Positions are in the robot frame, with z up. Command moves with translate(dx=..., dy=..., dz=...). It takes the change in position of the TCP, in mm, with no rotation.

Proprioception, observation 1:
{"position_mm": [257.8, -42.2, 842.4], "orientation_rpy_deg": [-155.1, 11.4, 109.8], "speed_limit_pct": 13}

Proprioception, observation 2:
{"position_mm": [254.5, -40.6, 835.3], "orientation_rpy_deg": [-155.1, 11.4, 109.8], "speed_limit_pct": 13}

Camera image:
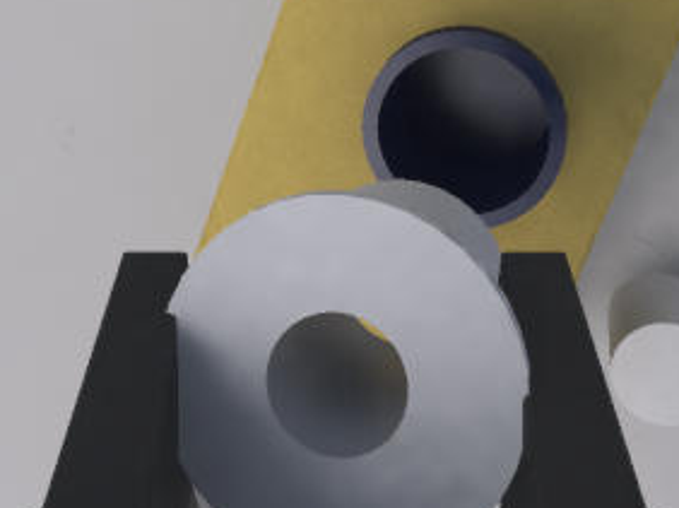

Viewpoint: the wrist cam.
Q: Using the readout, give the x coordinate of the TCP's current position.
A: 254.5 mm
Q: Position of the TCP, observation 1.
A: [257.8, -42.2, 842.4]
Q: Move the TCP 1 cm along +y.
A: translate(dx=0.0, dy=10.0, dz=0.0)
